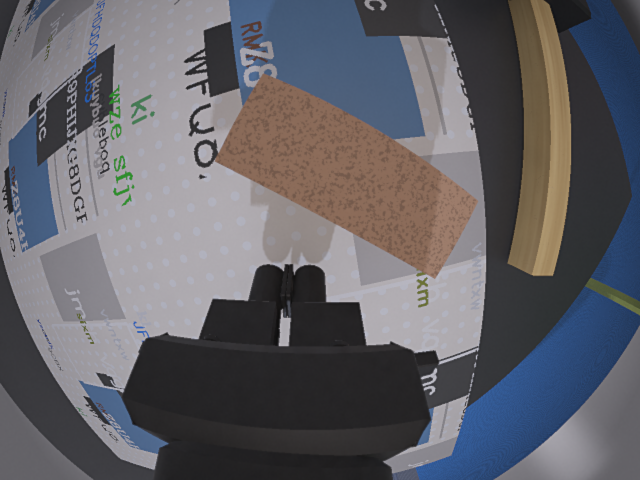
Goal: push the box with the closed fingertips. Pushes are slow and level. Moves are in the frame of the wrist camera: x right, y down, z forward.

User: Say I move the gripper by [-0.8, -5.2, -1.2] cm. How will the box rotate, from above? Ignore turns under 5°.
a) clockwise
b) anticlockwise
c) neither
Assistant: a

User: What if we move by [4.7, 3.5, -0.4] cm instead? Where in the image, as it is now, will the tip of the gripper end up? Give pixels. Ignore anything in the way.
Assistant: [391, 348]
